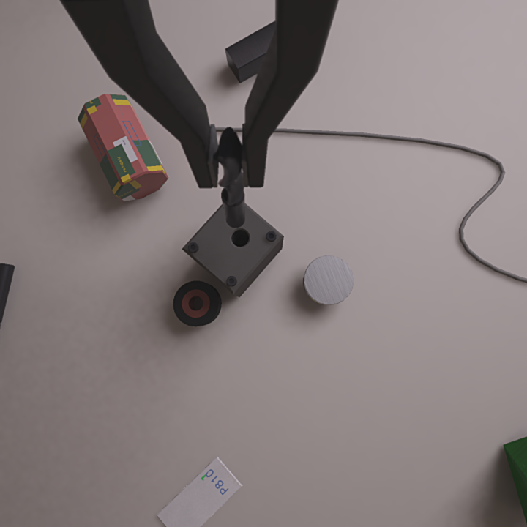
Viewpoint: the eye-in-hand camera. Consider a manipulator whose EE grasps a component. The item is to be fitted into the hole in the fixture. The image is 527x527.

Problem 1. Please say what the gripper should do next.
Tilt the component's top 4° to the left, pivoting on its leading end. Move the component 4.5 mm toward the bottom of the picture. Then slide it straight in.
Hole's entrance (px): x=239, y=238
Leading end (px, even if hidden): x=235, y=219
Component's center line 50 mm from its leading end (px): x=232, y=189
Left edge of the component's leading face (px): x=227, y=218
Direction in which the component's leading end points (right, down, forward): [-0.04, 0.15, 0.99]
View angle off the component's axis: 14°
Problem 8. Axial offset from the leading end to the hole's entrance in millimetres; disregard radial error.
Unclear from nearly end-on: roughly 19 to 45 mm. A look from the side would help.
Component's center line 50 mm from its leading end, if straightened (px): x=224, y=191
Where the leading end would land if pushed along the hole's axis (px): x=240, y=230
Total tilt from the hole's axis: 4°
